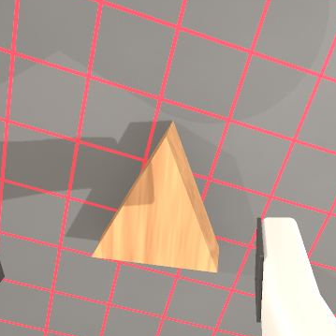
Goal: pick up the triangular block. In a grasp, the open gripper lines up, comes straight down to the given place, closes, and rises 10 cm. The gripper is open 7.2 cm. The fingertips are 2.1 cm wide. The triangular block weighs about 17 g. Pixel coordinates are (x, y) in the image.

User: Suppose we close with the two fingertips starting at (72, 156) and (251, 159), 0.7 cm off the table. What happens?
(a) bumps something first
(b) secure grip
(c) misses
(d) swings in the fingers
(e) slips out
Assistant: b
